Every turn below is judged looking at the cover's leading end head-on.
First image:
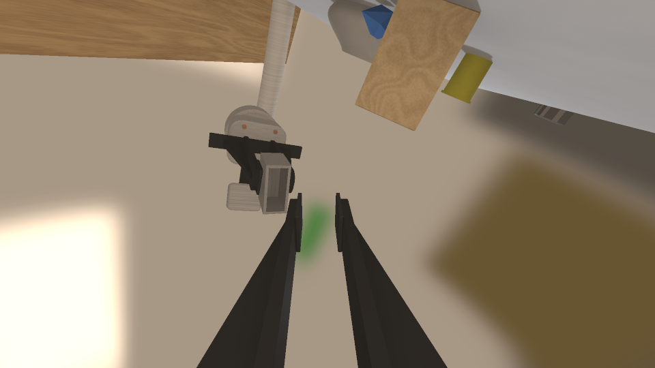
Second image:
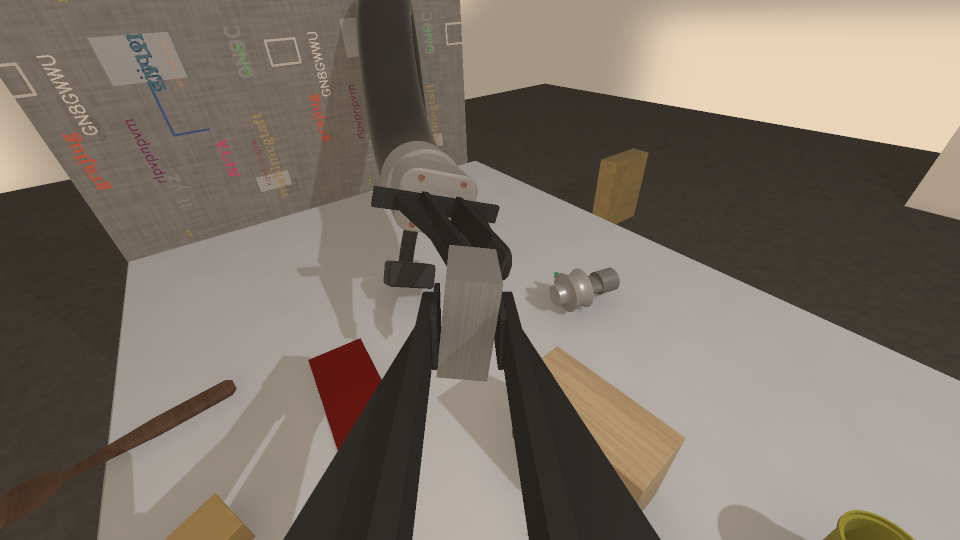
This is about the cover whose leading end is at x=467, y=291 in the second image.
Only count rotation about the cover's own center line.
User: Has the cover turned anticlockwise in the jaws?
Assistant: yes

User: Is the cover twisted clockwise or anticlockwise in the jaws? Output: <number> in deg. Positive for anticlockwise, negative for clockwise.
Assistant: 6
